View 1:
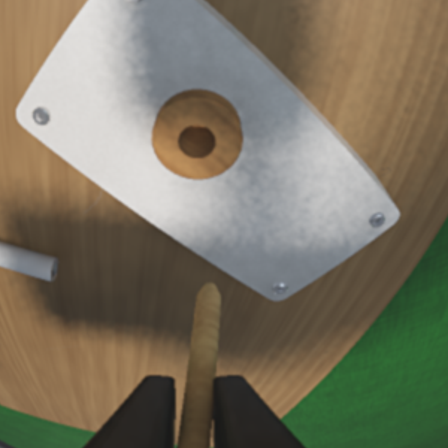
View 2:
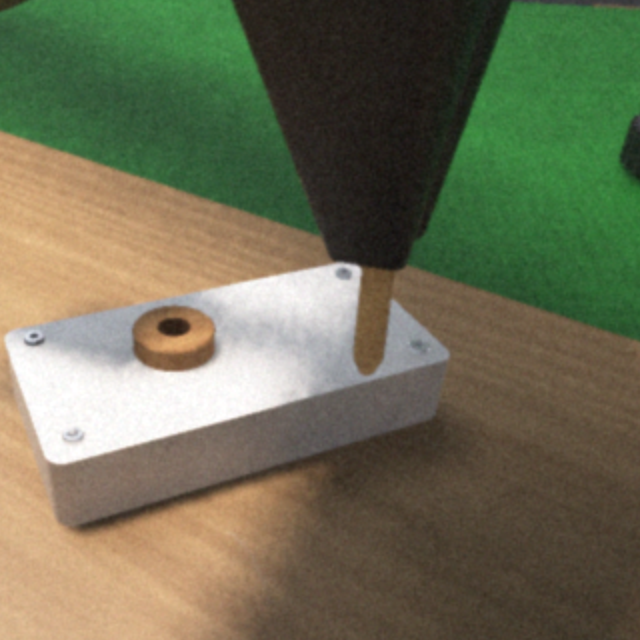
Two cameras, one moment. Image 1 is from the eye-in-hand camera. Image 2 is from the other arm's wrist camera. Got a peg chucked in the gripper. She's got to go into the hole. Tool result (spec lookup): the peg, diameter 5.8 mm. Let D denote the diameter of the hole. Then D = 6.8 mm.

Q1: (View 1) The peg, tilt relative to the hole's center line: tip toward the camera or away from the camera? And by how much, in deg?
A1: 1 degree away
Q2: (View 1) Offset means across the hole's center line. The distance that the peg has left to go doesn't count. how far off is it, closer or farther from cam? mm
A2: farther, 39.2 mm
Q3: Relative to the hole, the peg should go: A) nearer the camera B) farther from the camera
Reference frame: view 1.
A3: A
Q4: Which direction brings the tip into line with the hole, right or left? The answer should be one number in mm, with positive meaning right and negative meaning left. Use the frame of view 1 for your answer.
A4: -3.7
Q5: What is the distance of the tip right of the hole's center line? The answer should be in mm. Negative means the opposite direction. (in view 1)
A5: 3.7
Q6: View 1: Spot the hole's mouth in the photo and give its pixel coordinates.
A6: (196,142)
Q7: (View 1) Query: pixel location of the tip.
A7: (209,286)
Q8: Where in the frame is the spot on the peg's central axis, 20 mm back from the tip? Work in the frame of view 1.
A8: (203,356)
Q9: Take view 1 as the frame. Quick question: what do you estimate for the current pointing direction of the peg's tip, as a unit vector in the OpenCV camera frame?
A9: [0.10, -0.45, 0.89]
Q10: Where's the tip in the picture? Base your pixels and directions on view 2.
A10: (366,370)
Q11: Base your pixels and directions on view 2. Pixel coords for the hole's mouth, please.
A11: (174,327)
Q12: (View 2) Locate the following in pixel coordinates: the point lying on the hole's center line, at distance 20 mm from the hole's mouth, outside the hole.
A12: (172,238)
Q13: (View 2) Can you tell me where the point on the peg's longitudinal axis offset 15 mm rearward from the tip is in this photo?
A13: (374,305)
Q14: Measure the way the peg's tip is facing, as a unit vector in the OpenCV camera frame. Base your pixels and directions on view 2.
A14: [0.00, 0.78, 0.62]
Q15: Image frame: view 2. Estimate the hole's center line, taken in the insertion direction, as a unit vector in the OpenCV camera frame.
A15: [-0.04, 0.81, 0.59]
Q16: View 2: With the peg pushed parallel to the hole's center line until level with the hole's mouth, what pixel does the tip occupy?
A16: (366,371)
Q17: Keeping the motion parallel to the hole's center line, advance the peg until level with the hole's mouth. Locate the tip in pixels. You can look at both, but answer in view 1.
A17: (209,286)
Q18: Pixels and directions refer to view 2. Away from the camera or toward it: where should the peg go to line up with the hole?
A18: Away from it
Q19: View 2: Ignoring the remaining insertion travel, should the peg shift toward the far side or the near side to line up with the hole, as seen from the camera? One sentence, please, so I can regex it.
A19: It should shift toward the far side.
